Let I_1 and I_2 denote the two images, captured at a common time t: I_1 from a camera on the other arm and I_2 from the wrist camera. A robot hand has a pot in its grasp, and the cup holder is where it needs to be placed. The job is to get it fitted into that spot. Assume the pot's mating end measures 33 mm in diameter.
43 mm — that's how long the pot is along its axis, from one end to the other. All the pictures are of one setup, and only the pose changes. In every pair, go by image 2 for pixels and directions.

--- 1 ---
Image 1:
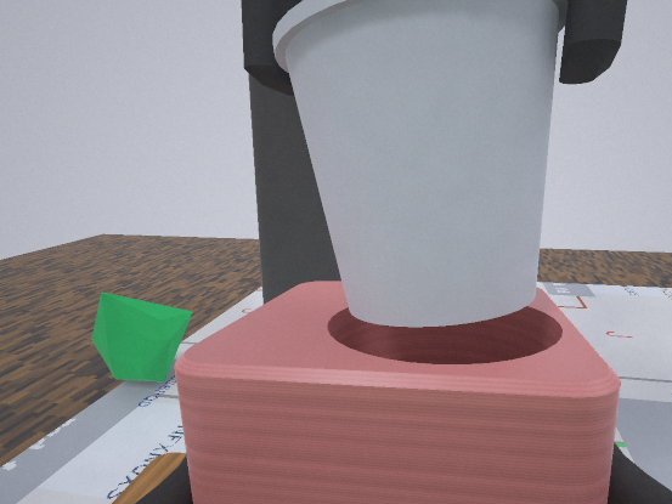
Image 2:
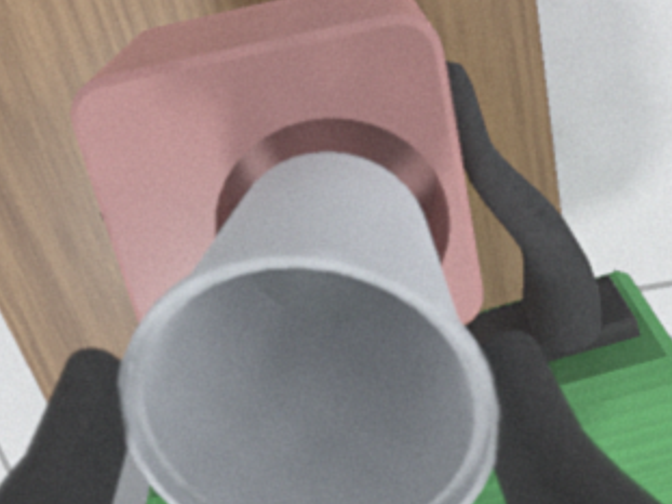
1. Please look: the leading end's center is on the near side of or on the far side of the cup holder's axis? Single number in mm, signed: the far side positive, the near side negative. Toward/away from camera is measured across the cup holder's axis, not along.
0.1
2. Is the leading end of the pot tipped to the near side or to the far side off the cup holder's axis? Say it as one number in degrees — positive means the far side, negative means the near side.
-2
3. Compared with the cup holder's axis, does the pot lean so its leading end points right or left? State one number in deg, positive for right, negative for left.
5
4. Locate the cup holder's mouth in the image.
[331, 229]

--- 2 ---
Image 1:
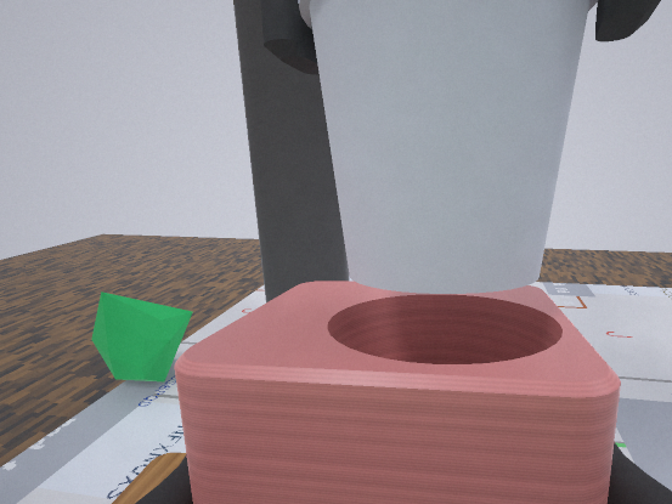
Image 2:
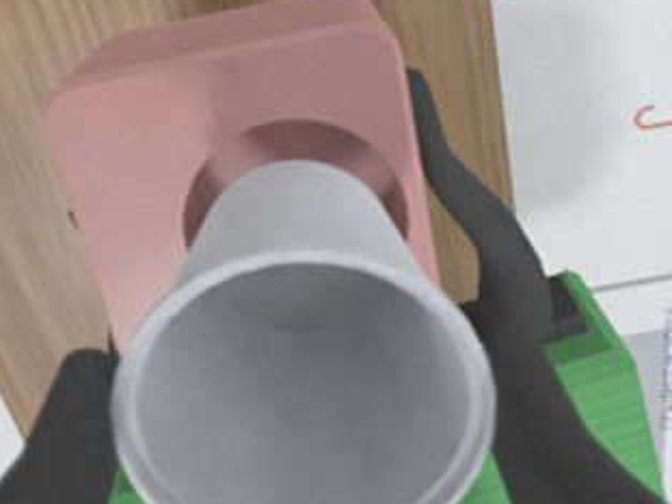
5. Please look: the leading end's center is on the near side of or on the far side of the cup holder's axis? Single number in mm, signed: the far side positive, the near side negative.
0.0
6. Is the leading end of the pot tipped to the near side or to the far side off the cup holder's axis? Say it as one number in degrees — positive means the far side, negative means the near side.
0
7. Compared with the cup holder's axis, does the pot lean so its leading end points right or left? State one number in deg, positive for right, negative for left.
0
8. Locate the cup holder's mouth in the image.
[296, 227]

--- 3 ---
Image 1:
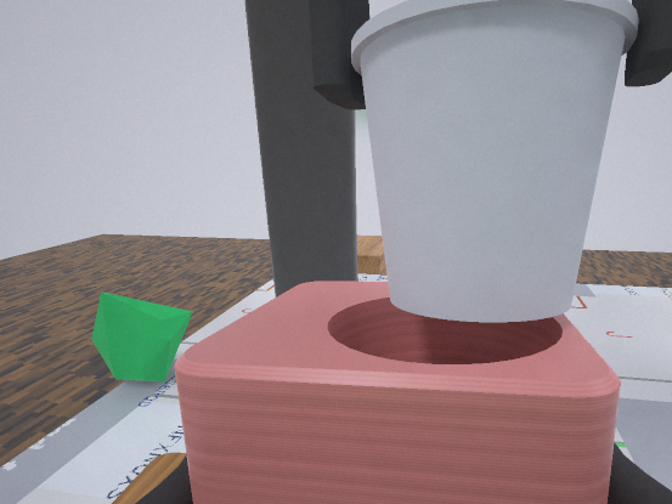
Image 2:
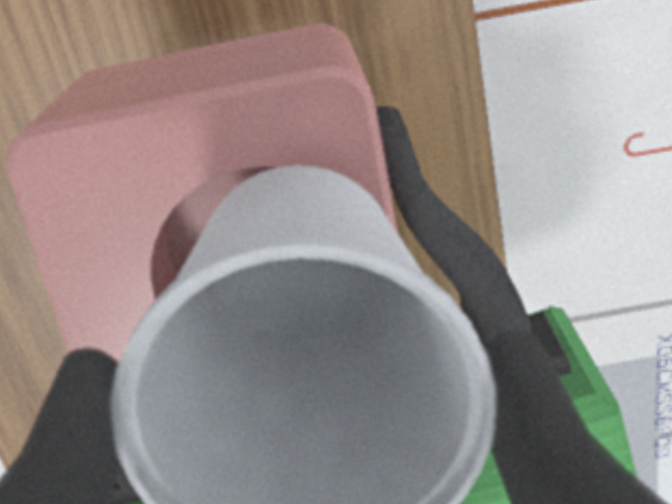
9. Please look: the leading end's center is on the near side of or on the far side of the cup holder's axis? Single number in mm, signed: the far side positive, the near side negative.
-5.5
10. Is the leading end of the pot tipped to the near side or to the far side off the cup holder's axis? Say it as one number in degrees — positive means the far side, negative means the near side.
1
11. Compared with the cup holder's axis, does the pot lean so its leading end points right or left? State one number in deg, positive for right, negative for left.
0
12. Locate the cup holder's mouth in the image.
[266, 275]

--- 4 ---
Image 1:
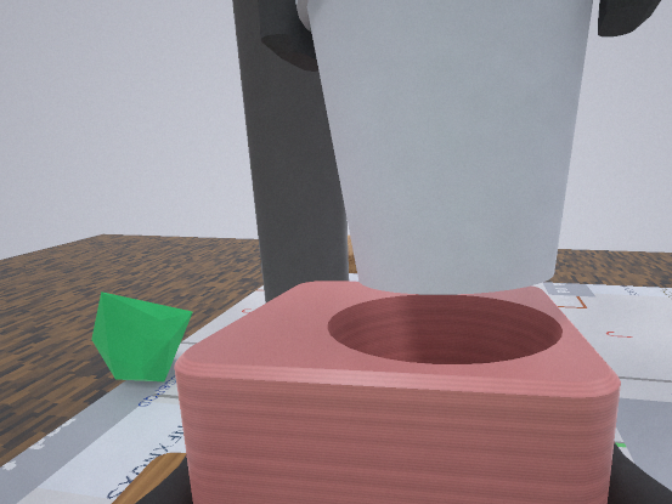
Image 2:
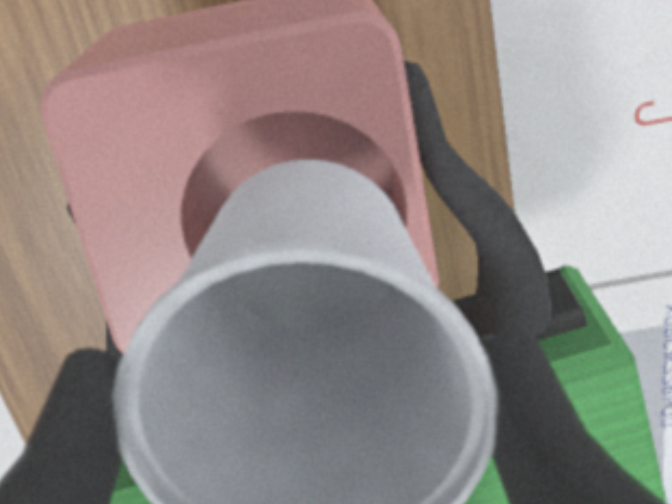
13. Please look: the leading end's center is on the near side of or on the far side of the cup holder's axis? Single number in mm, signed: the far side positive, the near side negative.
1.4
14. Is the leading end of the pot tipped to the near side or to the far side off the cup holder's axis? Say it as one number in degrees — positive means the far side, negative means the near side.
0
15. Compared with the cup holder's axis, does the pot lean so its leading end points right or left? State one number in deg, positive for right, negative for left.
3
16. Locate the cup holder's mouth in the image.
[294, 219]

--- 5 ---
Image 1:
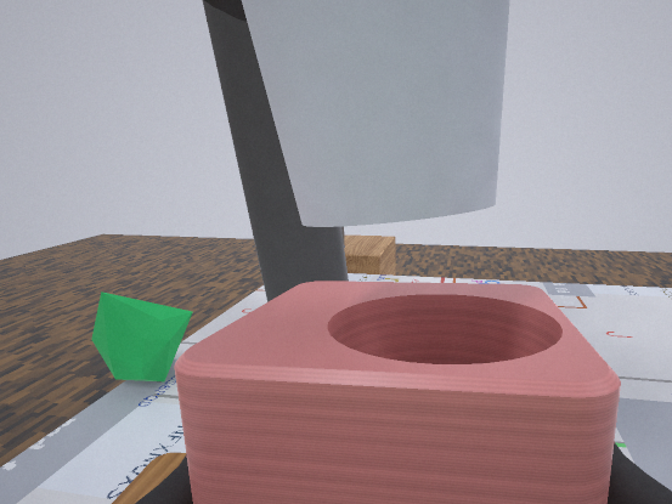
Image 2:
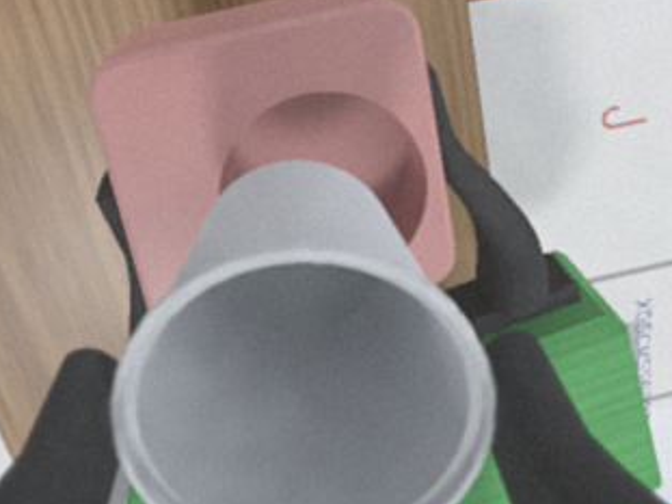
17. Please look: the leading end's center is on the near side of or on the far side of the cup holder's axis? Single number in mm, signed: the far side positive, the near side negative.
0.7
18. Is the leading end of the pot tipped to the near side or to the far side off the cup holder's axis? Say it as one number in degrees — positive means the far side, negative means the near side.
-2
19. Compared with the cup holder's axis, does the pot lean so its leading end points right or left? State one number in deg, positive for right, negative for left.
5
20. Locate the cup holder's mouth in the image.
[324, 194]

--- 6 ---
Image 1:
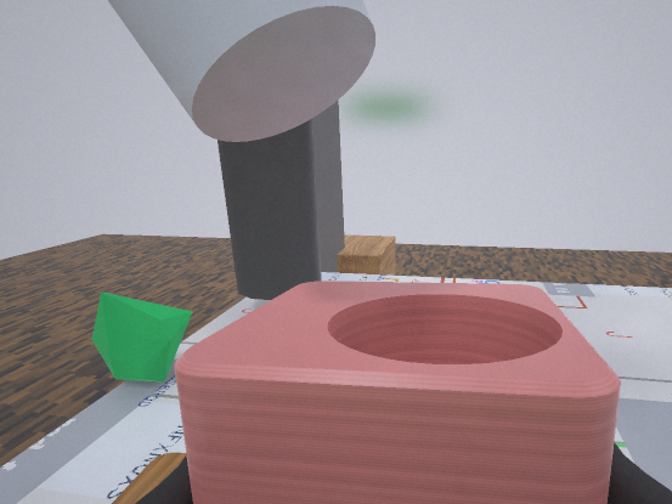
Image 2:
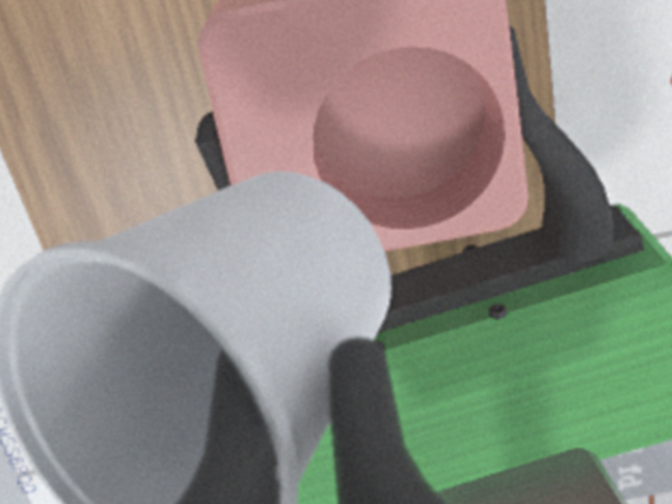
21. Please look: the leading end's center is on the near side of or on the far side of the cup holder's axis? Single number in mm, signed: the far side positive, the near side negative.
1.0
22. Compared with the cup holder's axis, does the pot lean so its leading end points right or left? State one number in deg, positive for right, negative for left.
29
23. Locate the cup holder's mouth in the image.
[408, 141]
